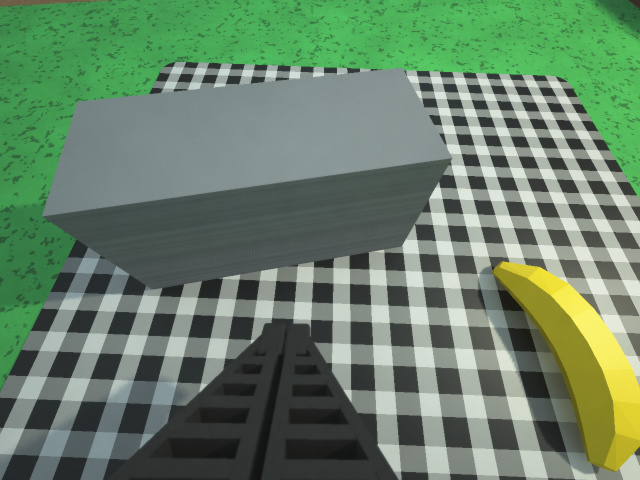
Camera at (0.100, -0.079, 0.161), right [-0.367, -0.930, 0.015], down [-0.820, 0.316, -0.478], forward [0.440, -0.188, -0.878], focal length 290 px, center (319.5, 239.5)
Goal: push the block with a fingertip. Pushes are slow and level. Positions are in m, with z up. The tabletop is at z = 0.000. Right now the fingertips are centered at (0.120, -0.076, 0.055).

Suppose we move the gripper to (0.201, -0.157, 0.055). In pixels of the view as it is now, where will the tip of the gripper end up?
(385, 132)

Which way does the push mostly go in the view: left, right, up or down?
up

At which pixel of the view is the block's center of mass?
(268, 186)

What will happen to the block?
It slides, and turns counterclockwise by about 25° (seen from above).
